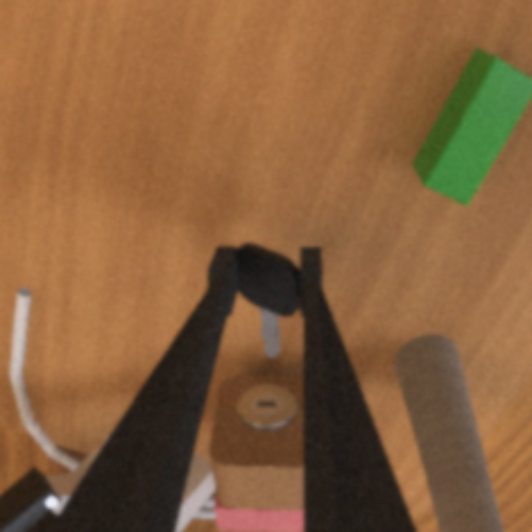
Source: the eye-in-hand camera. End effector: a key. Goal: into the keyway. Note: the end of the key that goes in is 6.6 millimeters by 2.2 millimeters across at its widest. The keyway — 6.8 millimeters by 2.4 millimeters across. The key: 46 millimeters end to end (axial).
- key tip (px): [271, 354]
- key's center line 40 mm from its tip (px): [265, 268]
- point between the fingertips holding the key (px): [268, 268]
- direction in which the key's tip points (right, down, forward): [0.00, 0.78, 0.62]
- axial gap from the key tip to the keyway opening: 27.6 mm
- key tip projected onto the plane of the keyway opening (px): [273, 410]

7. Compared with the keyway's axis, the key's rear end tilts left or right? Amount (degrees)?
left, 1°

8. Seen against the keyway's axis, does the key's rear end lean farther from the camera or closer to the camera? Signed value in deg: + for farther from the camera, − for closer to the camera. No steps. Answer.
-11

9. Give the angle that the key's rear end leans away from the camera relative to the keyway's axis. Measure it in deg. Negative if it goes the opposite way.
-11

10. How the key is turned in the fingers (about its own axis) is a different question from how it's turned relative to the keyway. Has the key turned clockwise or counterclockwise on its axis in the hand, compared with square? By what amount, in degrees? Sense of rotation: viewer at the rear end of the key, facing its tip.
Can't tell exactly from this view: somewhere between 44° clockwise and 0°. A closer look or another angle would help.

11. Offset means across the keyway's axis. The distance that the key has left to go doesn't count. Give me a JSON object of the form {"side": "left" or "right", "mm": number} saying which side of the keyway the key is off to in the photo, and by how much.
{"side": "right", "mm": 2.3}

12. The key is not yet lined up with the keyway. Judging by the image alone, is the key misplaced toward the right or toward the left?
Toward the right

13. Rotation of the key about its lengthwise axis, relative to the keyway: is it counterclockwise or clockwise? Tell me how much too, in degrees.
Hard to tell from this view: somewhere between 42° clockwise and 2° counterclockwise. I'd look again from closer, or from another side.

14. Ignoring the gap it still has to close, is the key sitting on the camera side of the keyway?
Yes
